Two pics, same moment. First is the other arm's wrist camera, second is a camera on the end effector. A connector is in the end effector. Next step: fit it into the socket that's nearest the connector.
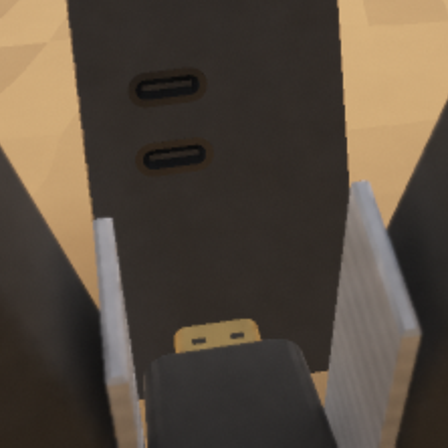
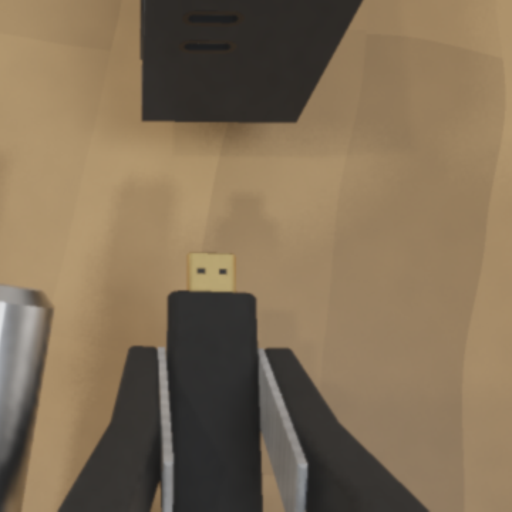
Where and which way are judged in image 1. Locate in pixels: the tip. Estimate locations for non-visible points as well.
(215, 333)
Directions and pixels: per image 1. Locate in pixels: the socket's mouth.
(174, 157)
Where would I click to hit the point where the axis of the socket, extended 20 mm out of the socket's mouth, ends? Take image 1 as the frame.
(190, 221)
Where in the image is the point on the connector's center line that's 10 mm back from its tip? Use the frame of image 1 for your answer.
(227, 388)
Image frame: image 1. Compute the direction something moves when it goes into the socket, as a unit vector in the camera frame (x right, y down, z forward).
[-0.12, -0.20, 0.97]
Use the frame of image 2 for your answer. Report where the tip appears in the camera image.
(211, 254)
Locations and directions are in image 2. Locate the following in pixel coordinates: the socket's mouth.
(207, 46)
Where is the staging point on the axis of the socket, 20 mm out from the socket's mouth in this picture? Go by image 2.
(209, 148)
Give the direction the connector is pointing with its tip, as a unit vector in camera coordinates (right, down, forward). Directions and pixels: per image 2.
[0.04, -0.92, 0.39]
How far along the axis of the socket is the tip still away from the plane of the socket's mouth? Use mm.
38 mm
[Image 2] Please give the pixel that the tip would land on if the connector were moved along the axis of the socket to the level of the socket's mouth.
(206, 55)
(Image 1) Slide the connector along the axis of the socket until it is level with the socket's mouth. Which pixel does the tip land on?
(178, 180)
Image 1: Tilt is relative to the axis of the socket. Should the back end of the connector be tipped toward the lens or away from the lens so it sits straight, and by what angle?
Away from the lens, 4°
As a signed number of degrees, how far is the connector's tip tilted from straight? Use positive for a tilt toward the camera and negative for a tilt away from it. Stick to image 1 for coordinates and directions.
-4°
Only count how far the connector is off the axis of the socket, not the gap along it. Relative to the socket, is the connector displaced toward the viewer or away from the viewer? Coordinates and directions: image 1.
Away from the viewer
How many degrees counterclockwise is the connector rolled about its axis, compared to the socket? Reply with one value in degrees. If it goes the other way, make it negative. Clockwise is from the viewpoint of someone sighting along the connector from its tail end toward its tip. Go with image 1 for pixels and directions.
1
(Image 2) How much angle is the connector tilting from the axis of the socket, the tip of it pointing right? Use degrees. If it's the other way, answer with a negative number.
1
